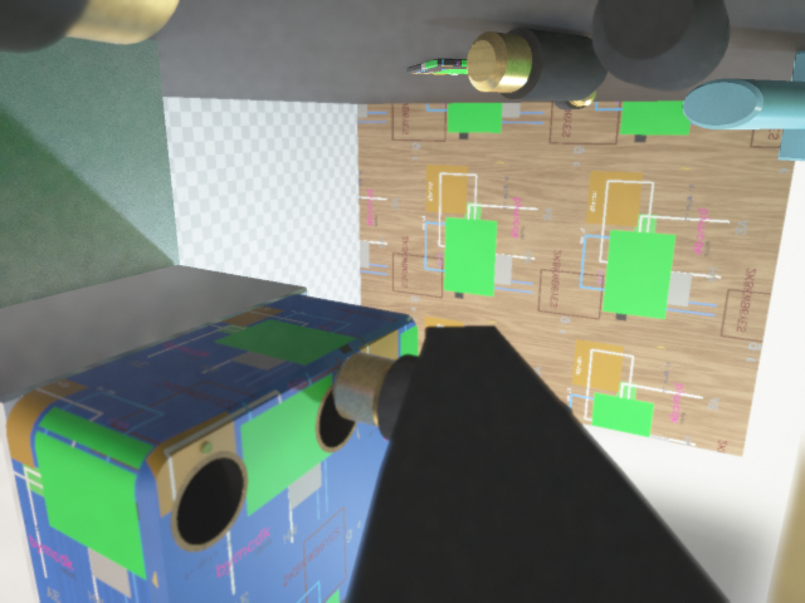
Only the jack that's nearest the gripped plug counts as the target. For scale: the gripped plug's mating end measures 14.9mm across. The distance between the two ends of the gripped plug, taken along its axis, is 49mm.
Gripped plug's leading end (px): [346, 382]
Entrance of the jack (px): [339, 414]
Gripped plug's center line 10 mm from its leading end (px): [384, 392]
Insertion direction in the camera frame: [-0.86, -0.14, 0.49]
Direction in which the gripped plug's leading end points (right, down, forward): [-0.86, -0.14, 0.49]
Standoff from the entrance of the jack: 1.4 mm
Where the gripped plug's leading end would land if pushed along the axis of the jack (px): [341, 381]

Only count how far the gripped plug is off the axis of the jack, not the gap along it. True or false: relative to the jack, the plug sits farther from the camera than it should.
False

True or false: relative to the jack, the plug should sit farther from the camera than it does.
True

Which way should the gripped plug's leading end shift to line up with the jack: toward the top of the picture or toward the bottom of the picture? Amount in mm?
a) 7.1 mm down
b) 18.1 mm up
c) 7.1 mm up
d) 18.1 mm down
a
